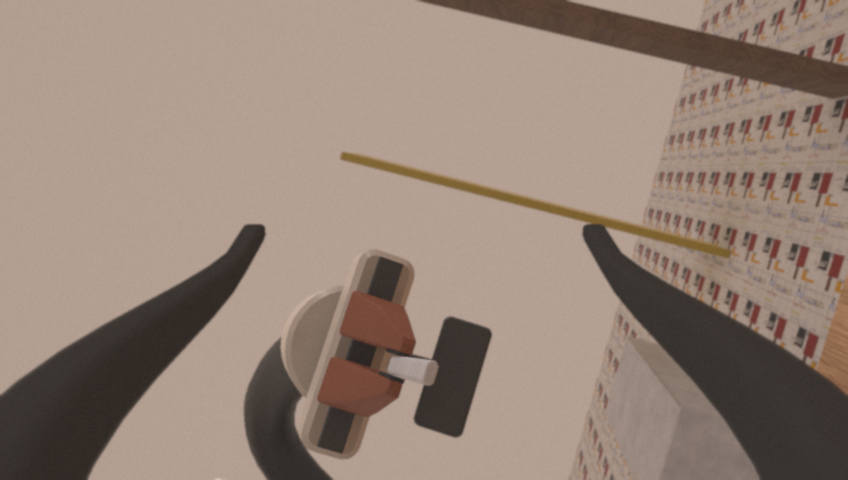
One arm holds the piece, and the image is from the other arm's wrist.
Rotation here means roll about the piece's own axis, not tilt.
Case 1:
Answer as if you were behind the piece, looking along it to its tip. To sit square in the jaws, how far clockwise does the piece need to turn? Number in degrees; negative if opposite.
0
